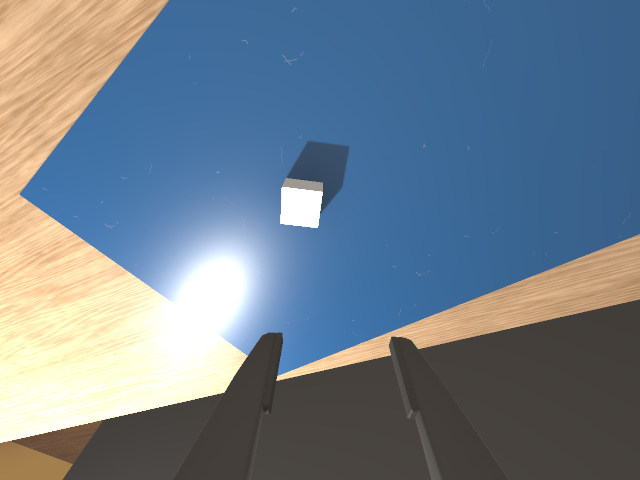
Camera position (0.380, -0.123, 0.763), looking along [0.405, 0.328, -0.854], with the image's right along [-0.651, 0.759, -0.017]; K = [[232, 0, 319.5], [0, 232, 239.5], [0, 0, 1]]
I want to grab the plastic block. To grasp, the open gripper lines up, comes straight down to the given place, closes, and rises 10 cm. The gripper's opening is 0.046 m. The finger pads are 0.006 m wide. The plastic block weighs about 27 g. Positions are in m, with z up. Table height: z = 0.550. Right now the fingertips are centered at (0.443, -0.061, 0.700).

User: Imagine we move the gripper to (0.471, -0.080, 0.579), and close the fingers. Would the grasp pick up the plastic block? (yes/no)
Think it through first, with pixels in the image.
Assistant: Open fingertips: (267, 224) and (318, 226)
Their height above the table: 0.029 m
Way in: clear.
Between the pads: nothing. They close 0.003 m short of it.
Answer: no

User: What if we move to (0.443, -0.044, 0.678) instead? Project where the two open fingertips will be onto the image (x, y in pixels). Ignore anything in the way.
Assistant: (314, 313) and (400, 316)

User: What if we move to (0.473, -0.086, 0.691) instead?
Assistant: (206, 327) and (301, 330)

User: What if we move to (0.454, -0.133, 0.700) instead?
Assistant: (96, 264) and (228, 268)

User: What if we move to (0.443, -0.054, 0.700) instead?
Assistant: (296, 343) and (400, 347)

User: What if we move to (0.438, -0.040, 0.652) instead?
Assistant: (325, 280) and (398, 282)

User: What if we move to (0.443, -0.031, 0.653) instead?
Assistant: (331, 292) and (402, 295)

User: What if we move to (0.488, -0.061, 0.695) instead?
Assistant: (233, 370) and (320, 373)
